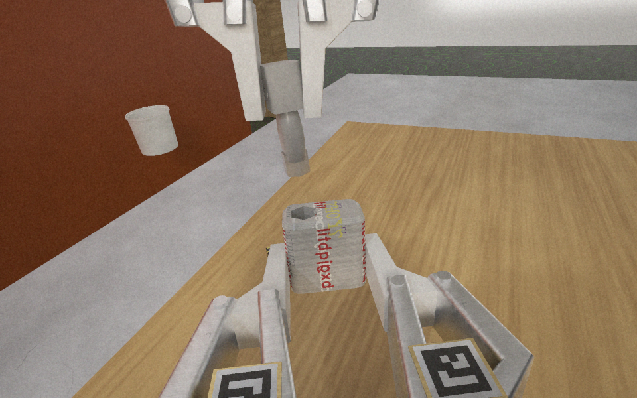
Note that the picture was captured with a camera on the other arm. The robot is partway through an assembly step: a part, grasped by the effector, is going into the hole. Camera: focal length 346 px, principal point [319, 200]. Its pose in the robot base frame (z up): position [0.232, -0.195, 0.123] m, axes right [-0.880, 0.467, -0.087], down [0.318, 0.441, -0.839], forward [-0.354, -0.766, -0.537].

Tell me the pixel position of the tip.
[297, 172]
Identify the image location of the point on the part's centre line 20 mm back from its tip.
[288, 123]
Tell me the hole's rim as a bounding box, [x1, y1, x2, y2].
[291, 206, 316, 219]
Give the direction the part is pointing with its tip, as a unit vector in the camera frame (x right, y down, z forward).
[0.14, 0.89, 0.44]
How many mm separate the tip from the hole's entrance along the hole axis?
12 mm
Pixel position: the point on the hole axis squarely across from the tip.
[300, 184]
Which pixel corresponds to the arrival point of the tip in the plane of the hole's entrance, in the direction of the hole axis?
[300, 198]
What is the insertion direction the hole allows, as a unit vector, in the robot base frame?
[0.07, 0.09, -0.99]
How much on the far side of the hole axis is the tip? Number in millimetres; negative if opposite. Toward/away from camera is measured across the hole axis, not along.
13
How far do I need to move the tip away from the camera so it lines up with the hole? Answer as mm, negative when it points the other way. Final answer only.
-13
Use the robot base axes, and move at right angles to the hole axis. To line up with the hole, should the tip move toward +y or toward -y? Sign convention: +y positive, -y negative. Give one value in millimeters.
12
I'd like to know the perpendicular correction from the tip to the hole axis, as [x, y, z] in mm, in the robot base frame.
[4.1, 11.8, 1.4]
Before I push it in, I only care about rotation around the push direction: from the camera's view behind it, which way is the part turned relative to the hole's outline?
Counterclockwise
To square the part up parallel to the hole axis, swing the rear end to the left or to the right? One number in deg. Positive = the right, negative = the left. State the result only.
4
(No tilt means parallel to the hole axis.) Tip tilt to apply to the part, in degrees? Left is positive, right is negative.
+4°
